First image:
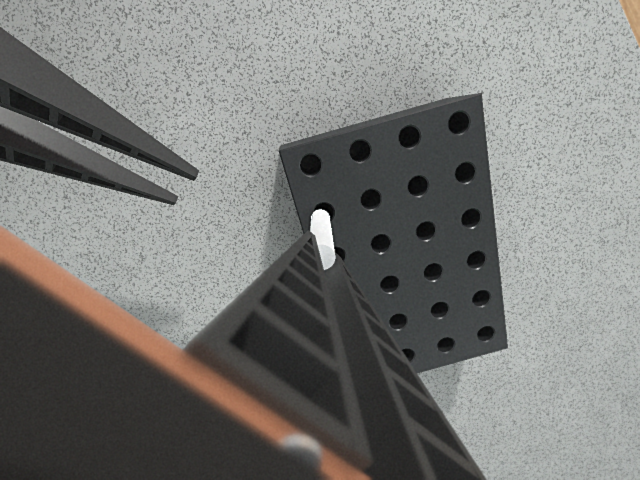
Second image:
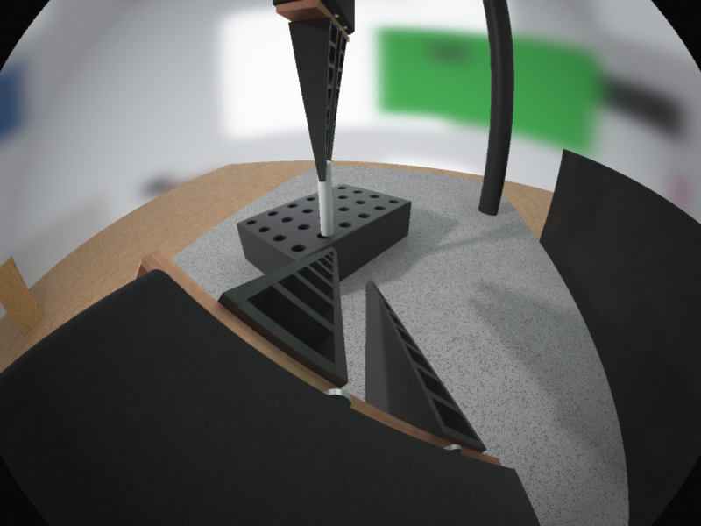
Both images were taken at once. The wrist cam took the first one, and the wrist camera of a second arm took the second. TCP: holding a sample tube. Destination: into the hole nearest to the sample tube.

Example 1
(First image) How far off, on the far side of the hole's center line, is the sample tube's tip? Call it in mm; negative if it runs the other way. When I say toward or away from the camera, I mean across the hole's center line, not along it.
2
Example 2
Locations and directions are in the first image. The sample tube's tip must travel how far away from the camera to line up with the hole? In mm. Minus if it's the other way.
-2
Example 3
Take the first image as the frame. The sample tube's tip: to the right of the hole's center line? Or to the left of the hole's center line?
left
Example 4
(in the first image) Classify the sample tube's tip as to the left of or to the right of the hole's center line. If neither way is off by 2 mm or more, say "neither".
left
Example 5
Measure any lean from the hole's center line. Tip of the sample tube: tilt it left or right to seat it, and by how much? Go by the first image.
Left by 4°
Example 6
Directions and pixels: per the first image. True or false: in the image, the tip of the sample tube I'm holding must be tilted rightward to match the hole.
False
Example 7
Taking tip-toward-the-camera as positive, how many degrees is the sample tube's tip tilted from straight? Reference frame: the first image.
-2 degrees
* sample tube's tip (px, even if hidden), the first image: (320, 218)
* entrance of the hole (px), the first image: (323, 213)
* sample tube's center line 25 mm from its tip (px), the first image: (320, 229)
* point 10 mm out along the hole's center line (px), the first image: (325, 217)
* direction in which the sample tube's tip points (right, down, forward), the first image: [-0.01, -0.30, 0.95]
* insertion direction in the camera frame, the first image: [-0.08, -0.32, 0.94]
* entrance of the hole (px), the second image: (323, 235)
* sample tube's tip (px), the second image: (327, 233)
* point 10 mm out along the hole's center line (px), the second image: (322, 225)
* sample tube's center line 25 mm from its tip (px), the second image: (326, 209)
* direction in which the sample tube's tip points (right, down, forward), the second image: [-0.01, 0.78, 0.62]
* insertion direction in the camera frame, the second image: [0.02, 0.83, 0.56]
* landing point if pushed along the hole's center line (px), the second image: (327, 235)
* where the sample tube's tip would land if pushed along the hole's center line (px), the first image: (320, 217)
